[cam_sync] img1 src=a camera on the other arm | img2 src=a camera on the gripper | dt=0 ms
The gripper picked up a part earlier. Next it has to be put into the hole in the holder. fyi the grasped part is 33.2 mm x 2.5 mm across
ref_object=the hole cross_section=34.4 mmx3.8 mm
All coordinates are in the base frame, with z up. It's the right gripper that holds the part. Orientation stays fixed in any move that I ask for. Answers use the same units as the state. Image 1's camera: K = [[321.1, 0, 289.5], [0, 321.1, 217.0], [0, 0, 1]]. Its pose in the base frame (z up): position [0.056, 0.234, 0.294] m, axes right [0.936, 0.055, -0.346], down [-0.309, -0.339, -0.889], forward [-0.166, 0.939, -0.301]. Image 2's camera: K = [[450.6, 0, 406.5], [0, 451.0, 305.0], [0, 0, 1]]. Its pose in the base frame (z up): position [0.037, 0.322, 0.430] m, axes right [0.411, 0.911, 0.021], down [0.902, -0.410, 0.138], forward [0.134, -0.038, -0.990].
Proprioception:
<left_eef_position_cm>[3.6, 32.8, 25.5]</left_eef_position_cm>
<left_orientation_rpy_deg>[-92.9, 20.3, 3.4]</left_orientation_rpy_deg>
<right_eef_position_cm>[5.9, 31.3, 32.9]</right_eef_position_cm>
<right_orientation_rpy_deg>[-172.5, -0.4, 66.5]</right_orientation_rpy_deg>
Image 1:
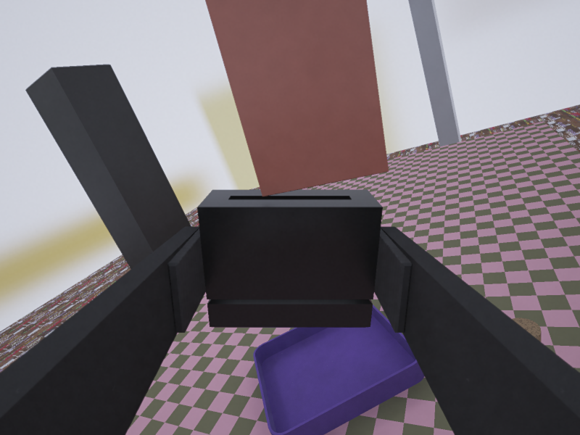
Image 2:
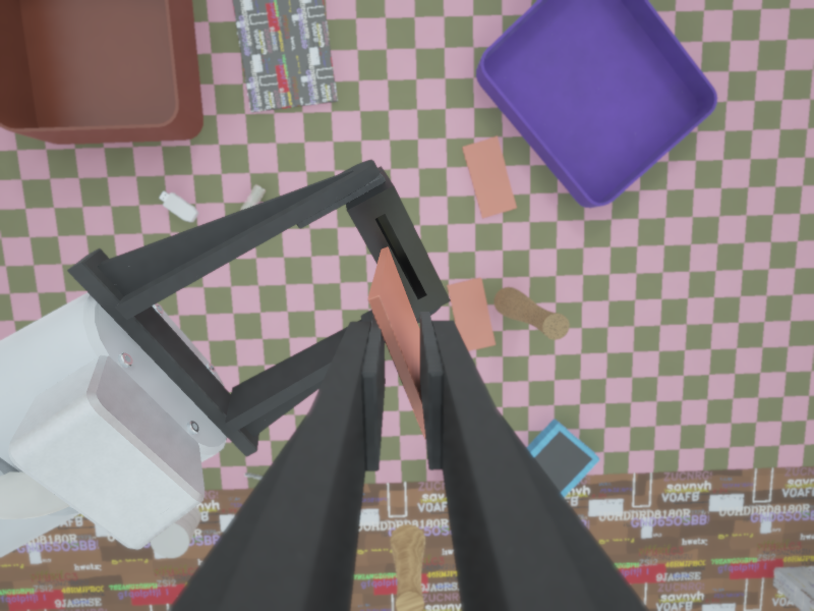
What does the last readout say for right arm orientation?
[-172.5, -0.4, 66.5]
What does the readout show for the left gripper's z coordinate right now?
25.5 cm
